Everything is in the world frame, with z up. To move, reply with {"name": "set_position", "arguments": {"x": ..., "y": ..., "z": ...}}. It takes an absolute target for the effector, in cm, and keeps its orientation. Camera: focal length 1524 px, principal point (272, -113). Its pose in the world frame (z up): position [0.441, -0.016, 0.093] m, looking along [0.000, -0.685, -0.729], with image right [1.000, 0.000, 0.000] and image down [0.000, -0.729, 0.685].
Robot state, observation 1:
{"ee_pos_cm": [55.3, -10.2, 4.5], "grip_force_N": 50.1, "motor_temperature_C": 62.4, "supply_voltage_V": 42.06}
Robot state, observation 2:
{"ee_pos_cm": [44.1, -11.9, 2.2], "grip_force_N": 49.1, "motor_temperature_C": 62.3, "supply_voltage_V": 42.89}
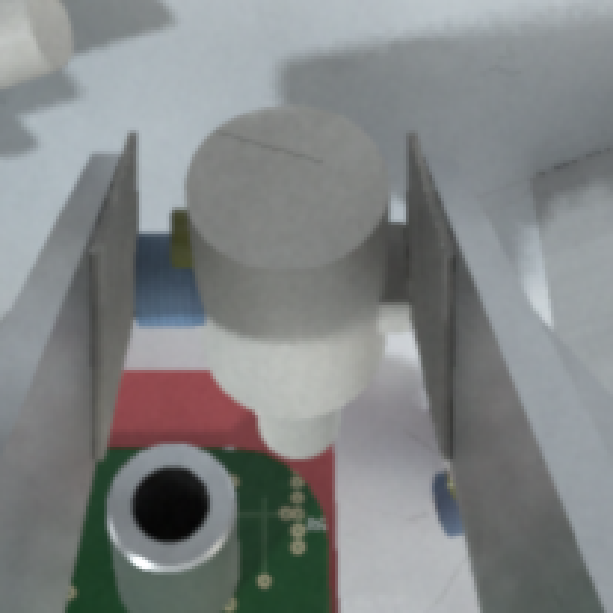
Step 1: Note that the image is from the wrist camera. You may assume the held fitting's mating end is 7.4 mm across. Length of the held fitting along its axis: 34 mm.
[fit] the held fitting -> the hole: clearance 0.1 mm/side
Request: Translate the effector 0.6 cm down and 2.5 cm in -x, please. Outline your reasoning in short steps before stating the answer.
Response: Now at [44.1, -11.9, 2.2]
Move by [-2.5, 0.0, -0.6]
x: 44.1 - 2.5 = 41.6
y: -11.9 + 0.0 = -11.9
z: 2.2 - 0.6 = 1.6
=> {"name": "set_position", "arguments": {"x": 41.6, "y": -11.9, "z": 1.6}}
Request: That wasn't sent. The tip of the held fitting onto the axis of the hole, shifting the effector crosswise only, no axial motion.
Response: {"name": "set_position", "arguments": {"x": 42.9, "y": -11.9, "z": 2.2}}
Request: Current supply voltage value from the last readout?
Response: 42.89 V
